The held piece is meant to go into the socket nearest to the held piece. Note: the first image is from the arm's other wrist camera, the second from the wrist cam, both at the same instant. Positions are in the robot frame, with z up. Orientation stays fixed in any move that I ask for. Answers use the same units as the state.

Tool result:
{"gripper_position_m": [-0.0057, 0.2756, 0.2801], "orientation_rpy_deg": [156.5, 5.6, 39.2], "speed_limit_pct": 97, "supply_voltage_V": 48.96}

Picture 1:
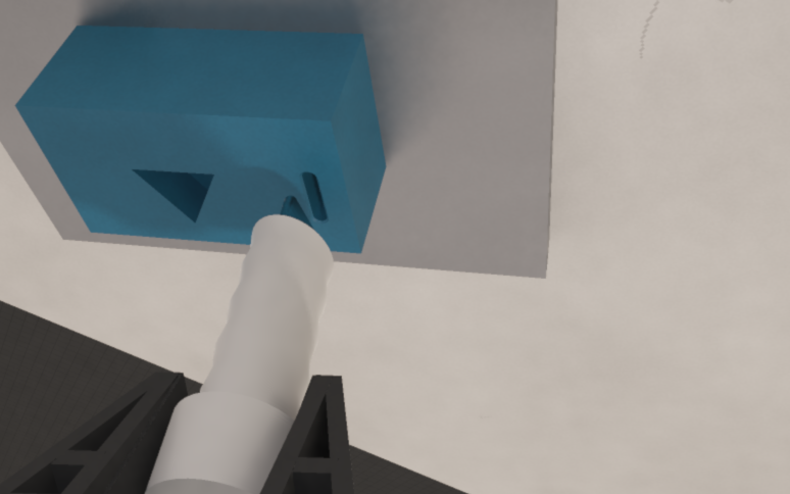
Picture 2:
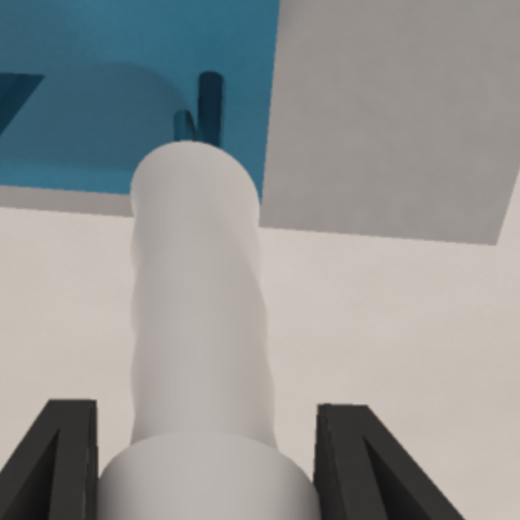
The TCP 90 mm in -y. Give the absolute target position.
[-0.0057, 0.1856, 0.2801]
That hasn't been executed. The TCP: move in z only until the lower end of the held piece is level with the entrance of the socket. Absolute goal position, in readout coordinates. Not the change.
[-0.0057, 0.2756, 0.2759]
